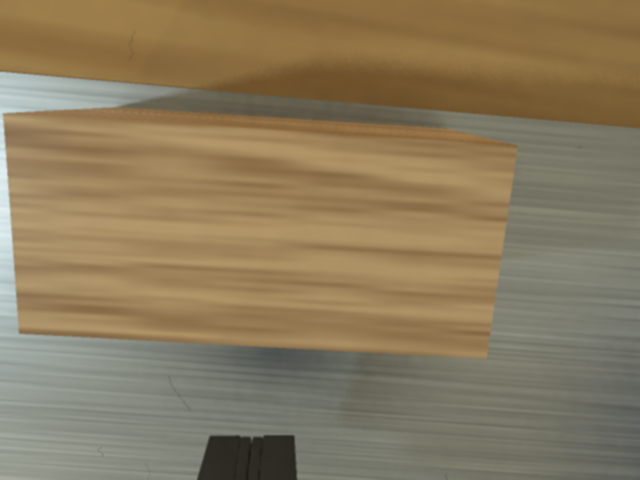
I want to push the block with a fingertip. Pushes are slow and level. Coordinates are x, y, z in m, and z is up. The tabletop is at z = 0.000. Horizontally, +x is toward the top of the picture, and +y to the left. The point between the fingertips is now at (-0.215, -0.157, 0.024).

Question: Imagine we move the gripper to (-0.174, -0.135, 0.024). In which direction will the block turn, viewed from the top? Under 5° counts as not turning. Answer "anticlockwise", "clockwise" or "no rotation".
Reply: clockwise

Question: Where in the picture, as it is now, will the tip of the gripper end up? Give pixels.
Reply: (96, 236)

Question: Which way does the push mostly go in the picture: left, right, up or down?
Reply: up

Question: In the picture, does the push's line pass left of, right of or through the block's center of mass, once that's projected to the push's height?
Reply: Left of it
